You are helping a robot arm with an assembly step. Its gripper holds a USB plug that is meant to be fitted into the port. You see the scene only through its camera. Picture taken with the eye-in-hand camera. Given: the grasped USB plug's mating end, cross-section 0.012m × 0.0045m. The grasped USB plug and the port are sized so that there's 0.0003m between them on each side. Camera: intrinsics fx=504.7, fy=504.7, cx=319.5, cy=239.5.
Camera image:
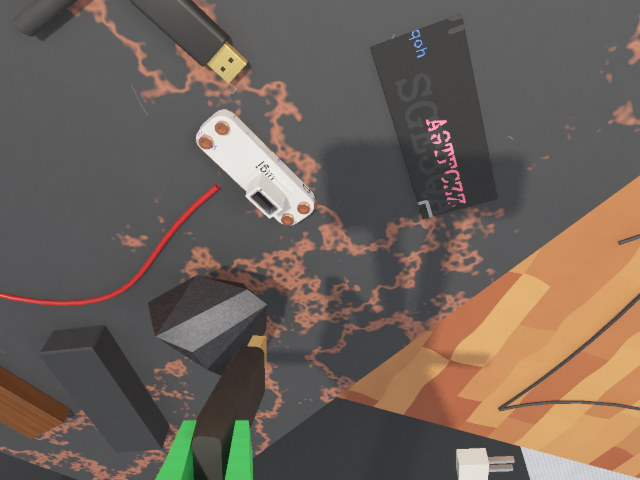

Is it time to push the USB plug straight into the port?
Not yet. Tilt the USB plug's back end 8.7° right and 22.4° away from the camera, pivoting on its tip. Roll it 39.7° counterclockwise, as seen from its back end. Shift the USB plug 9.5 mm left and 2.7 mm away from the camera. Then push it straight in.
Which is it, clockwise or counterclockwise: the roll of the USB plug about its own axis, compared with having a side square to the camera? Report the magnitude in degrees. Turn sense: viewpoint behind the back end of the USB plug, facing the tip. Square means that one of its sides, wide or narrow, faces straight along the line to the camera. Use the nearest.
counterclockwise, 24.1°
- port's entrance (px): (264, 202)
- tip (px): (259, 352)
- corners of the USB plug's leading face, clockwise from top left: (252, 335), (266, 335), (266, 370), (253, 369)
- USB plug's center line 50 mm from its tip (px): (211, 452)
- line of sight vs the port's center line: 34.1°
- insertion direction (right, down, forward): [0.04, -0.60, 0.80]
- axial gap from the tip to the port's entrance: 88.4 mm
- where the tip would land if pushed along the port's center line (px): (285, 202)
